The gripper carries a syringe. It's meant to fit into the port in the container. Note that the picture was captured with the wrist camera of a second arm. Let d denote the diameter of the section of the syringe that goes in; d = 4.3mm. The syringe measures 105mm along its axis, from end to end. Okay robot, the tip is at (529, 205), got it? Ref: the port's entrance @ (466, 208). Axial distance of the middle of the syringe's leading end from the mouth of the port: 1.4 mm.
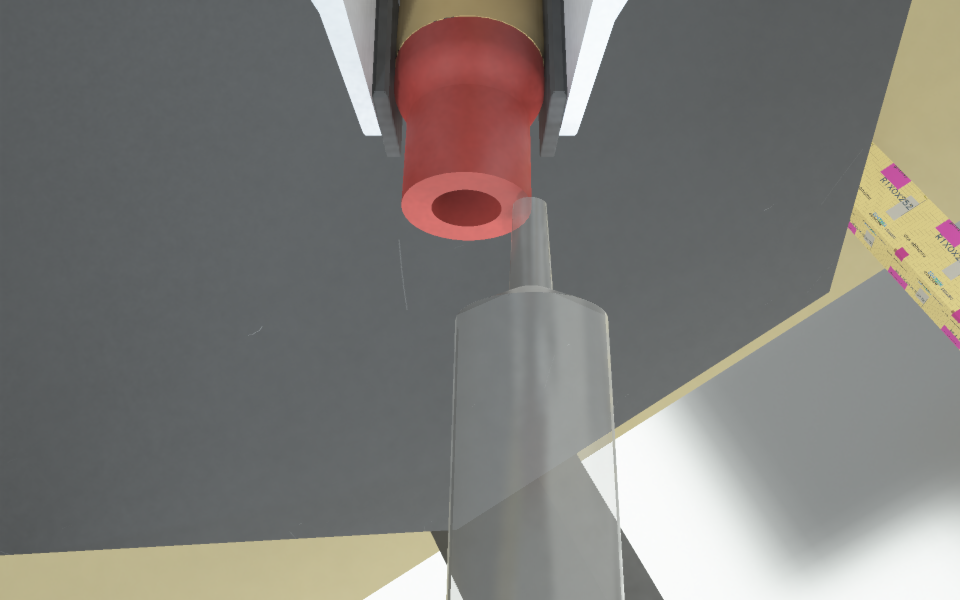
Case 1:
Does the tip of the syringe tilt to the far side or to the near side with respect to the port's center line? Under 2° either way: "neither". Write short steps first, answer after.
Tip at (529, 205)
30 mm back along its center line: (533, 507)
If it were straight, that would be at (535, 506)
The difference has a component of 0.4 px to the far side
At about 1.85 px/mm, that's 0.4 / 1.85 = 0.2 mm
Its rear end leans asin(0.2 / 30) = 0° that way
Final answer: neither
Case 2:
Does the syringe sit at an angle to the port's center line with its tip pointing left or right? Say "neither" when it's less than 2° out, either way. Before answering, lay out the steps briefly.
Tip at (529, 205)
30 mm back along its center line: (533, 507)
If it were straight, that would be at (535, 506)
The difference has a component of 1.5 px left
At about 11.67 px/mm, that's 1.5 / 11.67 = 0.1 mm
Its rear end leans asin(0.1 / 30) = 0° that way
Final answer: neither
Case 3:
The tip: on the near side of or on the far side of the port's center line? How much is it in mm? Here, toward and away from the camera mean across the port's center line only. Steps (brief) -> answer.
Tip at (529, 205), port at (466, 208)
Gap along the axis ≈ 1.4 mm
Pushed straight in, it lands at (529, 193)
Its miss has a component of 14.9 px to the near side
Scale that way ≈ 5.06 px/mm
Offset = 14.9 / 5.06 = 2.9 mm
Final answer: 2.9 mm to the near side
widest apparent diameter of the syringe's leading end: 34 px
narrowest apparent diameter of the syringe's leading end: 17 px
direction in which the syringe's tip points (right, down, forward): [0.02, -0.92, 0.40]
